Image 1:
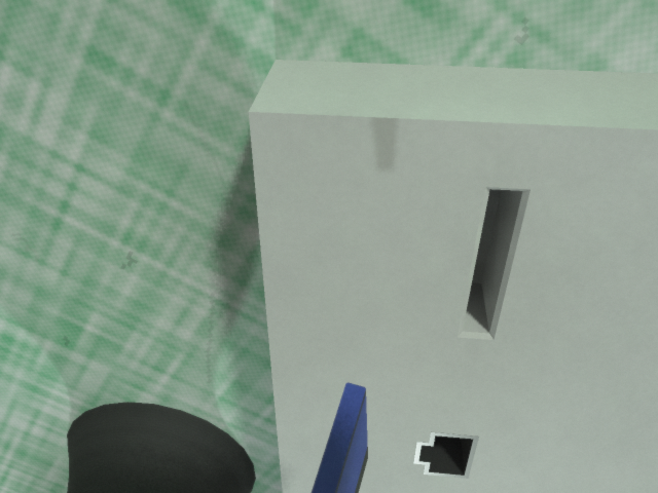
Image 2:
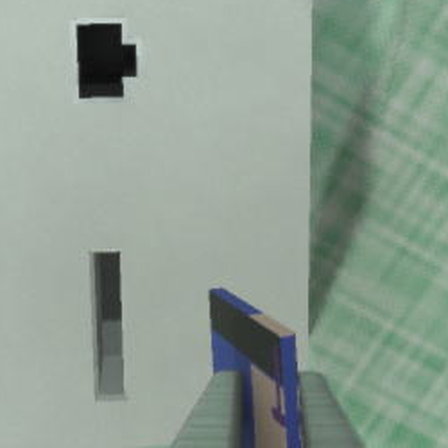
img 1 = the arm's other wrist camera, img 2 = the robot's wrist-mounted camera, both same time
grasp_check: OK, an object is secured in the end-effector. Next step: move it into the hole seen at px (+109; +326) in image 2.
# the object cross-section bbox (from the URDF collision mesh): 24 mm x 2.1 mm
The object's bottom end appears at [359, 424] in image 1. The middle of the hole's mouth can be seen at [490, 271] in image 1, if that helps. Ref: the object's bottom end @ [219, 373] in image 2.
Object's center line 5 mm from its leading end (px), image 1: [346, 465]
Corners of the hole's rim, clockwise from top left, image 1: [490, 192], [523, 193], [489, 336], [462, 334]
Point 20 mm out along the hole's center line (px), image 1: [510, 380]
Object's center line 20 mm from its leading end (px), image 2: [261, 413]
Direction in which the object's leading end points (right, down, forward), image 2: [-0.29, 0.09, 0.95]
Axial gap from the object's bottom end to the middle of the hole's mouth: 24 mm
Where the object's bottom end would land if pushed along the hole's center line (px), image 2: [211, 292]
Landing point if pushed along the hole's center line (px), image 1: [369, 290]
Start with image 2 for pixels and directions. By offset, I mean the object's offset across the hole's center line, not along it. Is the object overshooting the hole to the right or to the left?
right
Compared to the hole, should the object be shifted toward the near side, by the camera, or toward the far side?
Toward the far side, 6 mm.
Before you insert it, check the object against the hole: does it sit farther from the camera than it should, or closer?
Closer
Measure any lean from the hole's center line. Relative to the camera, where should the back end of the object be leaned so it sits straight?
Away from the camera
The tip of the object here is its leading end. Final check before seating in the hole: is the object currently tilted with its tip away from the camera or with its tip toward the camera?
It is tilted with its tip 18.0° away from the camera.
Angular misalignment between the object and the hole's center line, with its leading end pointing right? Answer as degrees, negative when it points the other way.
-11.7
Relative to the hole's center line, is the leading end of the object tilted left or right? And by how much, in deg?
11.7 degrees left
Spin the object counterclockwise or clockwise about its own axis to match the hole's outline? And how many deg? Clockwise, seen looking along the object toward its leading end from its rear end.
0.0 degrees
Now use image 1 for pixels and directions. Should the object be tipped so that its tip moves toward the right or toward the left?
Its tip should move toward the left.
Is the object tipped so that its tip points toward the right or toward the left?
Its tip points toward the right.
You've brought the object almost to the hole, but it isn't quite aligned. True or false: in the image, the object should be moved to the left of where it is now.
False
